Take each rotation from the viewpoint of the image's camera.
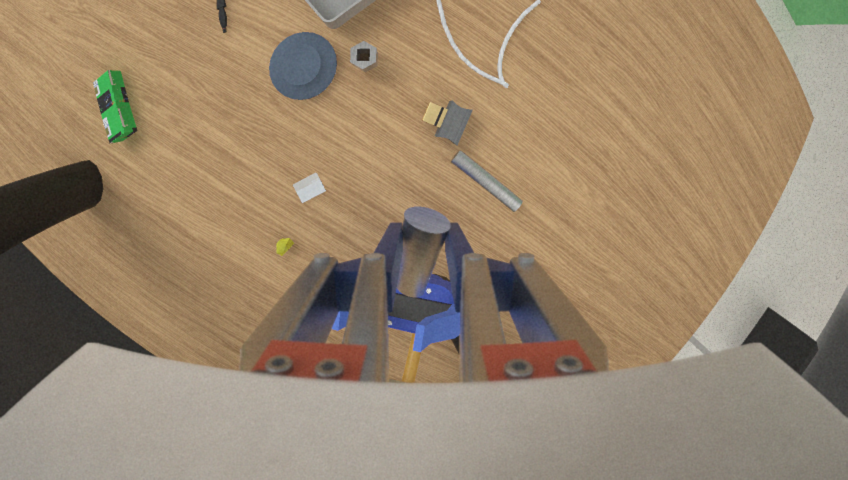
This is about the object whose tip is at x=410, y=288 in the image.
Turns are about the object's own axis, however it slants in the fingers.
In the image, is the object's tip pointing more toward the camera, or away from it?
away
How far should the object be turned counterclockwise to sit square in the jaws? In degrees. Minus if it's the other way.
18
